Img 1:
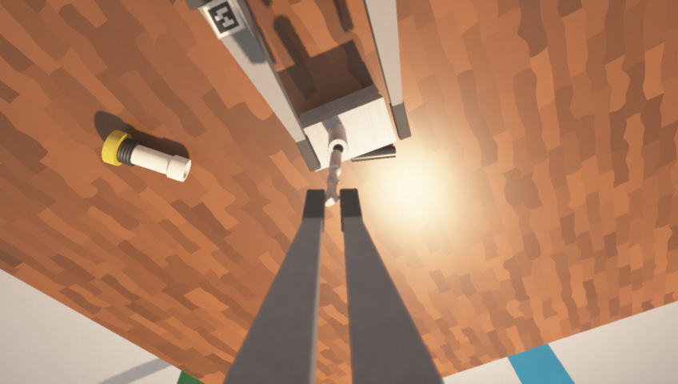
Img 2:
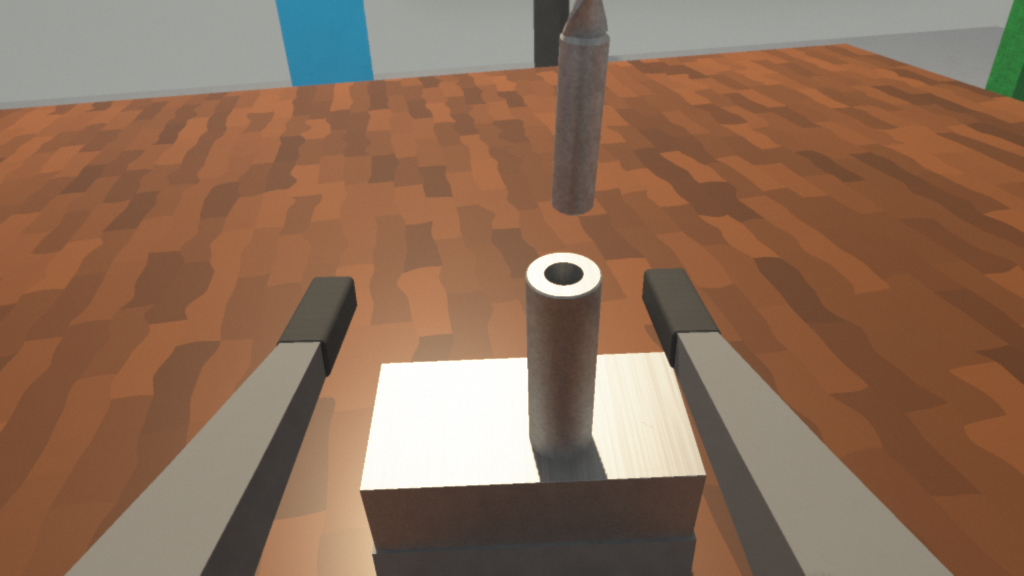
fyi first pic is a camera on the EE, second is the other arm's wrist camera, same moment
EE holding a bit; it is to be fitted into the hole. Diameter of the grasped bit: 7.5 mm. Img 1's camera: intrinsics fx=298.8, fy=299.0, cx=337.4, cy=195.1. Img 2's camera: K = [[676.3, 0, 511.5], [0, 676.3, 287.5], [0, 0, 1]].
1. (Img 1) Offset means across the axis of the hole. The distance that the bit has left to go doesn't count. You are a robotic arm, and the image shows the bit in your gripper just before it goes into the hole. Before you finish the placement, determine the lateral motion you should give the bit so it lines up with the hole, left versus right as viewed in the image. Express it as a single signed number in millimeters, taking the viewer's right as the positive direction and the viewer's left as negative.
+1.5 mm

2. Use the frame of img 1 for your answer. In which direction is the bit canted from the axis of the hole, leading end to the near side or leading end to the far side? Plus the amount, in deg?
0 degrees

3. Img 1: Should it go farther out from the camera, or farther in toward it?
Farther out from the camera, 1.3 mm.

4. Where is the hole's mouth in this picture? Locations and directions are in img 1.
[338, 149]

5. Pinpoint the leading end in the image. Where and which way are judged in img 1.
[336, 154]

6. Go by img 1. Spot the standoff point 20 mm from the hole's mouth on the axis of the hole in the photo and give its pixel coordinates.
[338, 158]

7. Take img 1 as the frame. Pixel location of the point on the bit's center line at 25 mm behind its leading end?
[335, 168]

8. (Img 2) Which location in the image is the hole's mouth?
[563, 273]

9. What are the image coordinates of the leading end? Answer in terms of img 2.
[572, 206]

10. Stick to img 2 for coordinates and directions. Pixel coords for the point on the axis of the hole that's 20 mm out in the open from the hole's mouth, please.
[565, 181]

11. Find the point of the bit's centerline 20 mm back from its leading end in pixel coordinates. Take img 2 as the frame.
[580, 97]

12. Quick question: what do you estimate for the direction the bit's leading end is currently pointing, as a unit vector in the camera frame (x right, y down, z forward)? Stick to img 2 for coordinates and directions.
[-0.01, 0.78, 0.63]

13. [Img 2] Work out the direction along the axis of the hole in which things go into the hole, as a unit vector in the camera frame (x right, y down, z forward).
[0.03, 0.79, 0.61]

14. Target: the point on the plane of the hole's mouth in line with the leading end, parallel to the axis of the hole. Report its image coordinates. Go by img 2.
[569, 278]

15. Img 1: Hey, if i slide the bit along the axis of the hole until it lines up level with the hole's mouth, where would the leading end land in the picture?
[335, 147]

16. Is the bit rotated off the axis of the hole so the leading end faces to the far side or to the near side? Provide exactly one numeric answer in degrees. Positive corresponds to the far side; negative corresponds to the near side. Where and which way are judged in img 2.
+1
